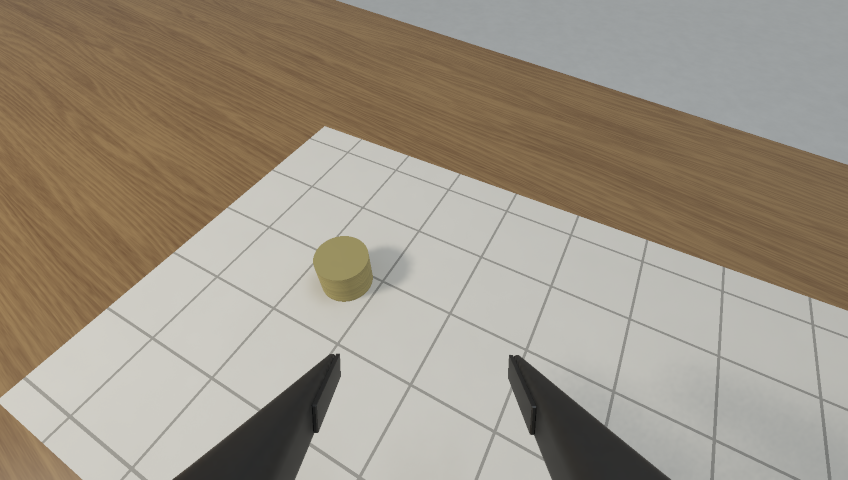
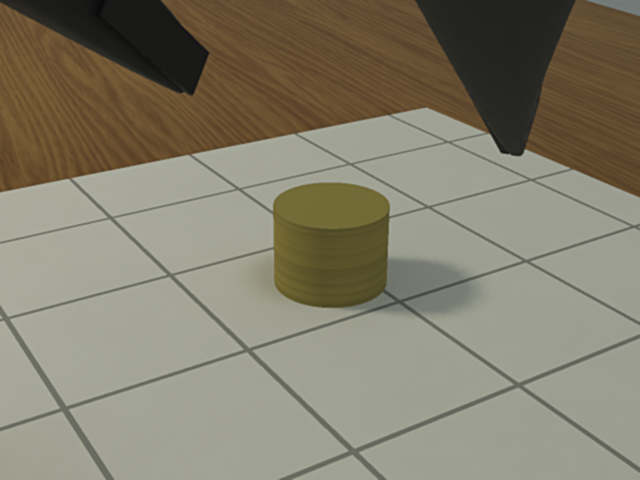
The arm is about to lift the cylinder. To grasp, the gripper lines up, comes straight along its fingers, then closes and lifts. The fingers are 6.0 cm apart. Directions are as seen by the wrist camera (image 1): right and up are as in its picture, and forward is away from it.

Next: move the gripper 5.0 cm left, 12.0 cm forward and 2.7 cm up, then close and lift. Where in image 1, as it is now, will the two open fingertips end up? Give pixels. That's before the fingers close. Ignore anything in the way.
(306, 266) and (394, 267)

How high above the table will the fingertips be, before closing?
1.9 cm

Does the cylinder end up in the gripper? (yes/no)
yes

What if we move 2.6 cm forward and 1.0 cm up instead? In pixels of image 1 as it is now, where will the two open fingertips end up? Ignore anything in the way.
(353, 321) and (494, 322)

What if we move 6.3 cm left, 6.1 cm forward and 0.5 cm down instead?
(245, 336) and (361, 336)

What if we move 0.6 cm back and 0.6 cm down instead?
(337, 386) and (511, 387)

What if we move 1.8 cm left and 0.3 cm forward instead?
(294, 362) and (458, 363)
